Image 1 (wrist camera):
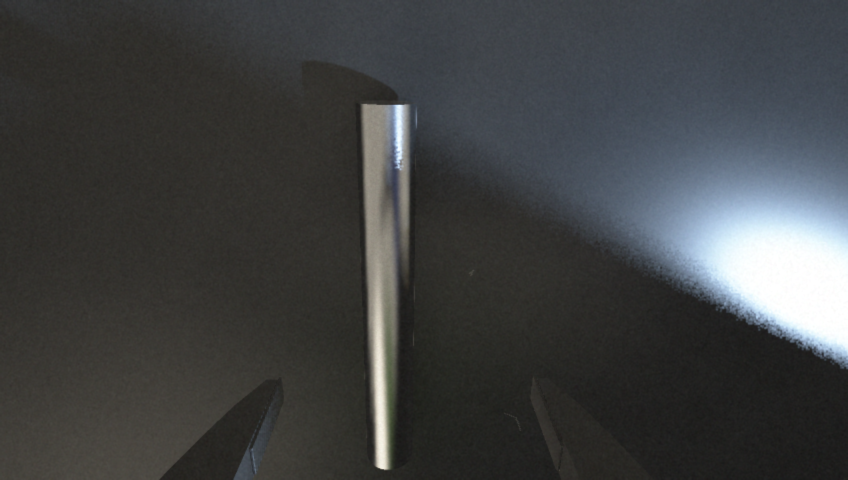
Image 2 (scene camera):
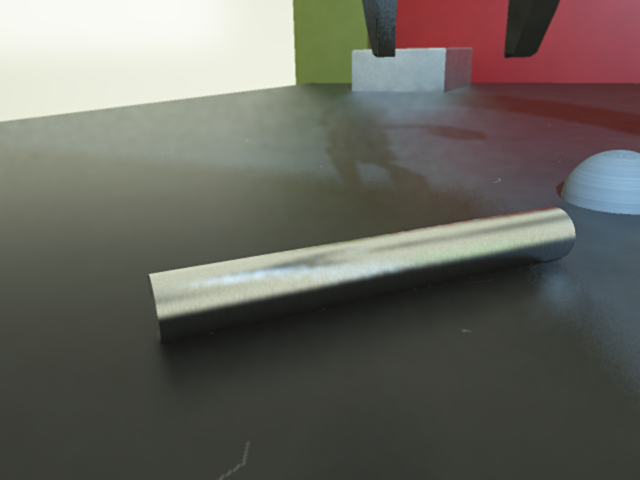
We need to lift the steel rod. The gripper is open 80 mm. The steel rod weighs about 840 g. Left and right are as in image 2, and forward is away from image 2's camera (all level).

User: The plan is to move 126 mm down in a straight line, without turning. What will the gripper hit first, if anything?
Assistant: The table
